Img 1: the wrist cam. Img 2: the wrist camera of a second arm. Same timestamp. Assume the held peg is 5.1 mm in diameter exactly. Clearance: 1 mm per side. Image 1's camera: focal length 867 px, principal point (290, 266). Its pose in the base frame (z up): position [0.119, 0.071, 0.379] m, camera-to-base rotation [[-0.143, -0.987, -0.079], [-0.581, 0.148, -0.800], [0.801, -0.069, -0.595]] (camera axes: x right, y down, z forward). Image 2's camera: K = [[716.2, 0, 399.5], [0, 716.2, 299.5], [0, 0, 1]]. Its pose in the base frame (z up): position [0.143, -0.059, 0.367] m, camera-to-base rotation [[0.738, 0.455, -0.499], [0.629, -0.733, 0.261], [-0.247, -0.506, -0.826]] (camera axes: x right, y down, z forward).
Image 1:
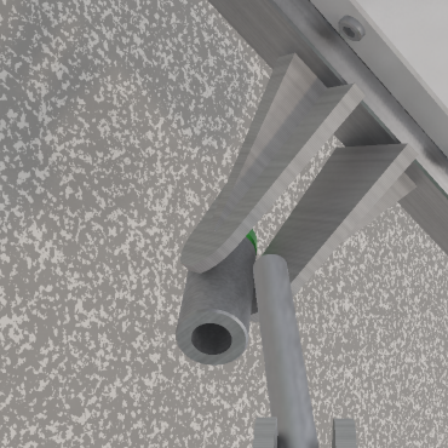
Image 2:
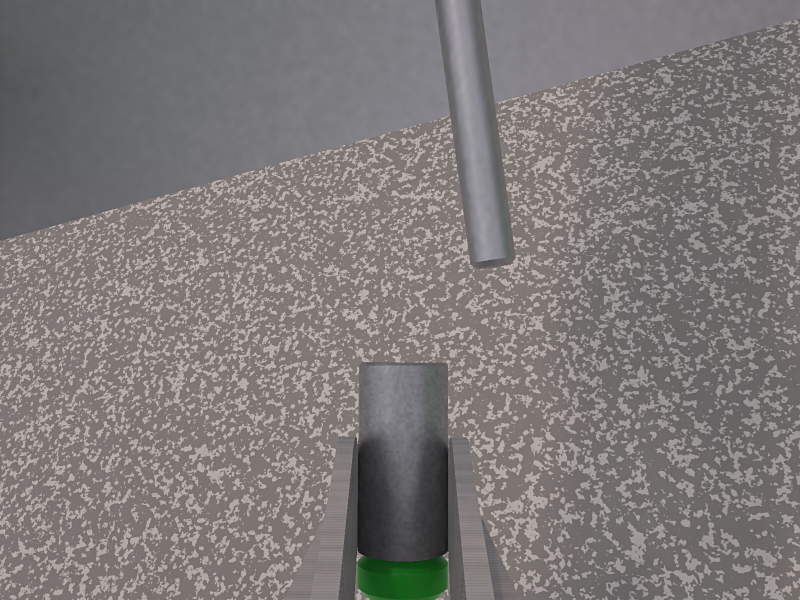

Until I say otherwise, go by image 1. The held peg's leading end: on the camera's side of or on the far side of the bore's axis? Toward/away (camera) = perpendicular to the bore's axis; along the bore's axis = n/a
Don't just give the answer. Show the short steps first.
Image 1: tip at (269, 265), bore at (211, 339)
Image 2: tip at (493, 266), bore at (403, 362)
Let g be the gap along the axis, d the offset away from image 1's camera, and s the offset to the right in image 1
s ≈ 7.8 mm
In image 1 it looks -11.9 mm out along the axis: 0.64 g + 0.77 d - 0.03 s = -11.9
In image 2 it looks 10.7 mm out along the axis: 1.0 g = 10.7
Solving: g = 10.7 mm, d = -24.0 mm
=> camera's side

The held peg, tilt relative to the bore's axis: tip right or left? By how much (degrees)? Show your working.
Tip at (269, 265)
30 mm back along its center line: (292, 418)
If it were straight, that would be at (259, 408)
The difference has a component of 34.6 px right
At about 8.36 px/mm, that's 34.6 / 8.36 = 4.1 mm
Its rear end leans asin(4.1 / 30) = 8° that way, so its tip points left
=> left, 8°

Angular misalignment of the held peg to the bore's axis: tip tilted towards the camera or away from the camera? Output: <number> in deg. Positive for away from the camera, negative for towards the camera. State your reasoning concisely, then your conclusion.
Tip at (269, 265)
30 mm back along its center line: (292, 418)
If it were straight, that would be at (259, 408)
The difference has a component of 8.7 px away from the camera
At about 6.1 px/mm, that's 8.7 / 6.1 = 1.4 mm
Its rear end leans asin(1.4 / 30) = 3° that way, so its tip points towards the camera
=> -3

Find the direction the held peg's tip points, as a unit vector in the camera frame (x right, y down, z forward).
[-0.11, -0.62, 0.78]

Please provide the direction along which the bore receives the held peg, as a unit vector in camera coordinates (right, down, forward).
[0.02, -0.57, 0.82]

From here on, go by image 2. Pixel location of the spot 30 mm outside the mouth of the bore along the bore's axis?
(404, 156)

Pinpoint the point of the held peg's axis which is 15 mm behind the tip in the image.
(475, 133)

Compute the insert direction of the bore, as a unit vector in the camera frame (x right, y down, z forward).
[0.00, 1.00, -0.08]

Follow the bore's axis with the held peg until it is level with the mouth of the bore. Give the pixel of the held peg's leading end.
(494, 363)

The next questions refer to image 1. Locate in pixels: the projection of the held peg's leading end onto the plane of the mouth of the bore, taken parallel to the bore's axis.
(272, 226)
